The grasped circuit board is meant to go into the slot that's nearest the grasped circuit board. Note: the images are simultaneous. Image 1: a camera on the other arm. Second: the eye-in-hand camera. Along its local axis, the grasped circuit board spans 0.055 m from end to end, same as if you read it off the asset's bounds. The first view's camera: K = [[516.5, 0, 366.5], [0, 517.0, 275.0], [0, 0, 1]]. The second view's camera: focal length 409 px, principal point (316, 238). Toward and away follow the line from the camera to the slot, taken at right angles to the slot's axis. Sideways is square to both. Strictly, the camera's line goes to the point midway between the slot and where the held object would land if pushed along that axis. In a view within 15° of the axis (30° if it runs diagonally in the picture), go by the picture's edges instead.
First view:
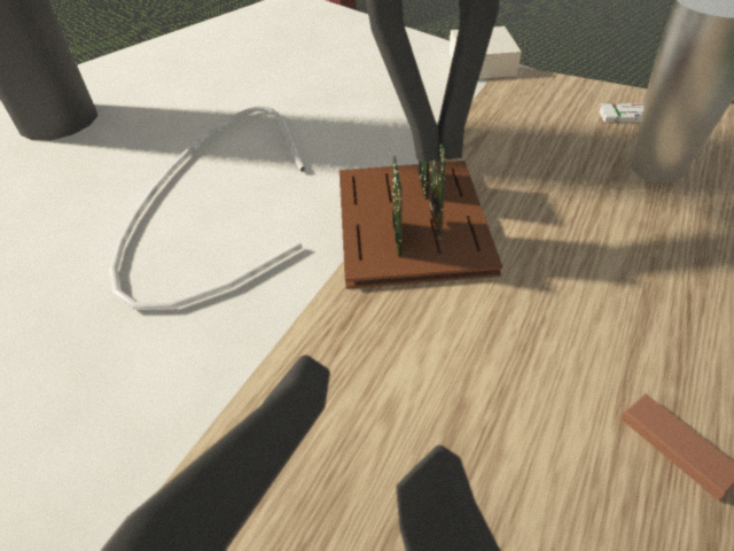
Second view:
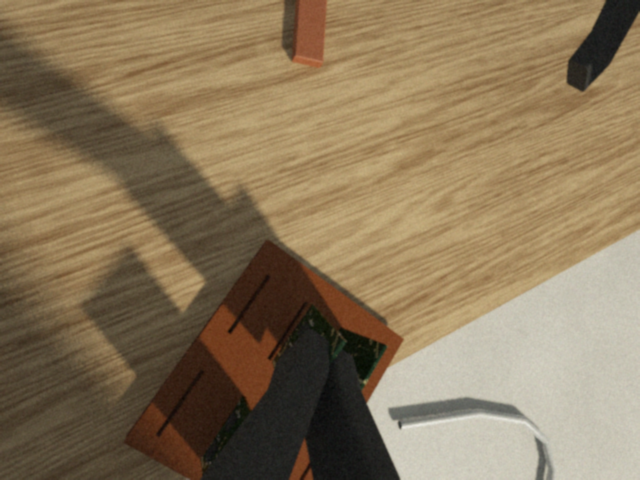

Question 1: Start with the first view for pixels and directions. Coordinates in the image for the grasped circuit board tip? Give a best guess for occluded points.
(435, 224)
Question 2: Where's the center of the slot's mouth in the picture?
(435, 235)
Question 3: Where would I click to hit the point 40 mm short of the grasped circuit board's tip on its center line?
(437, 162)
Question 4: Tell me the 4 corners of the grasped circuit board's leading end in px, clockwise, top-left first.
(429, 211), (432, 211), (442, 238), (439, 239)
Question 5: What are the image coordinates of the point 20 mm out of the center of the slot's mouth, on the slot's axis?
(437, 210)
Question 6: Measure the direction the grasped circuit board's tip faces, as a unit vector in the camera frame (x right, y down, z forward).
[0.05, 0.81, 0.59]
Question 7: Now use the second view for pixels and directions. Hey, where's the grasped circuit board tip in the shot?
(293, 333)
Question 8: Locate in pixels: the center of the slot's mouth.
(288, 330)
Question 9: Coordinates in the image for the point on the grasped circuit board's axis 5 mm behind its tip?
(294, 336)
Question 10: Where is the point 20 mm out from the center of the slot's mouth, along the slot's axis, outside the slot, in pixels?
(299, 336)
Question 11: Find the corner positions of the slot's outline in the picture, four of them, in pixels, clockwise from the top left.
(305, 300), (308, 303), (270, 360), (267, 358)
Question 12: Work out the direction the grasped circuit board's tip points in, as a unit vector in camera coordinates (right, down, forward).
[-0.20, -0.07, 0.98]
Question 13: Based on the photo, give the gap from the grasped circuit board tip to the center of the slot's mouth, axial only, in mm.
9.0 mm
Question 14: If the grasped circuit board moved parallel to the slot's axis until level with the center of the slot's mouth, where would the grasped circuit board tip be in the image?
(288, 330)
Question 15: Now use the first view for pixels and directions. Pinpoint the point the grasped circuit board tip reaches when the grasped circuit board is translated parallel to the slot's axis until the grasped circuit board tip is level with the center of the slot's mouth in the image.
(435, 236)
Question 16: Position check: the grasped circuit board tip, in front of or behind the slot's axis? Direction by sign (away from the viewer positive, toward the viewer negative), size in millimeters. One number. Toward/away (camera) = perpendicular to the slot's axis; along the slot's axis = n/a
-0.2
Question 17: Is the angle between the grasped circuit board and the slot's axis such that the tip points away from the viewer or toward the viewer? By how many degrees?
Toward, 10°
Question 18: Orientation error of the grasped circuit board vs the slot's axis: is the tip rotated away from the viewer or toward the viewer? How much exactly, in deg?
Toward, 10°
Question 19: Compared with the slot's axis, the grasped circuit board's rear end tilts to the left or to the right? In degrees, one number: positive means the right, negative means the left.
-2
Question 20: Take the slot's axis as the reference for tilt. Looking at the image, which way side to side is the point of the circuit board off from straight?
Right
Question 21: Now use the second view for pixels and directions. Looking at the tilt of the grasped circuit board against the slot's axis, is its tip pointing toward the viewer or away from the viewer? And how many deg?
Away, 1°
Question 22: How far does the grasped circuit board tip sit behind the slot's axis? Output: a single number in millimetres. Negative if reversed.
+0.2
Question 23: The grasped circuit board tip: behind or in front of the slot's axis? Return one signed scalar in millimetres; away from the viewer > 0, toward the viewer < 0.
+0.2
